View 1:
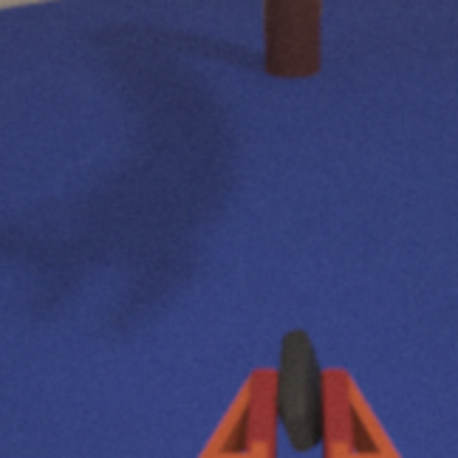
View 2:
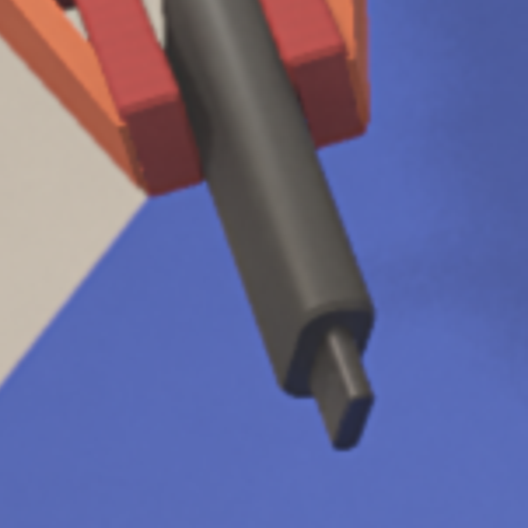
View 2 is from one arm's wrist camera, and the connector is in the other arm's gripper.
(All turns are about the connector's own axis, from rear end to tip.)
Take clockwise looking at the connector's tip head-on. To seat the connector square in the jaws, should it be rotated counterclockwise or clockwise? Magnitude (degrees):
19 degrees counterclockwise
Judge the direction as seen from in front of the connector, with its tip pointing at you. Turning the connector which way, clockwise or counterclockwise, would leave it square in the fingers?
Counterclockwise
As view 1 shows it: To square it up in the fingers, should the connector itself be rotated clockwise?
Yes
